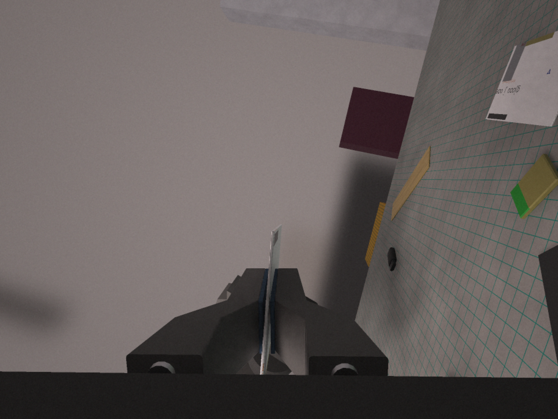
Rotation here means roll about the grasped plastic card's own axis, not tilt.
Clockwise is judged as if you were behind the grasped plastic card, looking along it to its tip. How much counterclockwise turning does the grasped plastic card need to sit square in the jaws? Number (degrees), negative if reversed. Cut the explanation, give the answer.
5

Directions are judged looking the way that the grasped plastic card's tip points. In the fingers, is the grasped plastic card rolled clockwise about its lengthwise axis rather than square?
Yes

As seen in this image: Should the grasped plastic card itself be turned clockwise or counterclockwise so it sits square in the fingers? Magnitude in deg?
Counterclockwise, 5°

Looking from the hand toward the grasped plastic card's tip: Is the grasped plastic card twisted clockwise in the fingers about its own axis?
Yes

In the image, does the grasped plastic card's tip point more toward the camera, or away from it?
Away
